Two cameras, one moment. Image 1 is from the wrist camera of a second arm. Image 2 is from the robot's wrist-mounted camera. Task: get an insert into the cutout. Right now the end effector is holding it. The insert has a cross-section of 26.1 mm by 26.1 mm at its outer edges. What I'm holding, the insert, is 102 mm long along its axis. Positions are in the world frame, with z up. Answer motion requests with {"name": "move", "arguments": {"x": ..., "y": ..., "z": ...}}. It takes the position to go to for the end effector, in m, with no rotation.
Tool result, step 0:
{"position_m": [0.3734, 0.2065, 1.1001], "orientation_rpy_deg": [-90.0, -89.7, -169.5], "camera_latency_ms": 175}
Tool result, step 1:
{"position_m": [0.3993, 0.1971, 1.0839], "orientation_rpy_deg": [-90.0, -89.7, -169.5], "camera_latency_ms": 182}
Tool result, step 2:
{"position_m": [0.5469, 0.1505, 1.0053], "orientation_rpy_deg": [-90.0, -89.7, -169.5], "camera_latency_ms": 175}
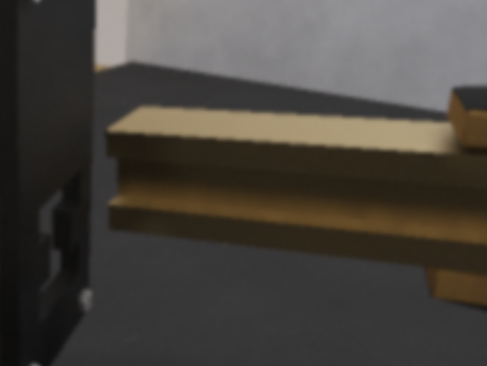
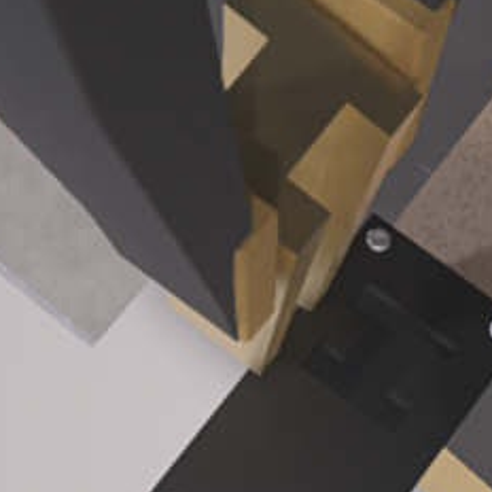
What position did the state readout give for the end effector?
[0.5469, 0.1505, 1.0053]
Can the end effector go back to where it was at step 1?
{"name": "move", "arguments": {"x": 0.3993, "y": 0.1971, "z": 1.0839}}
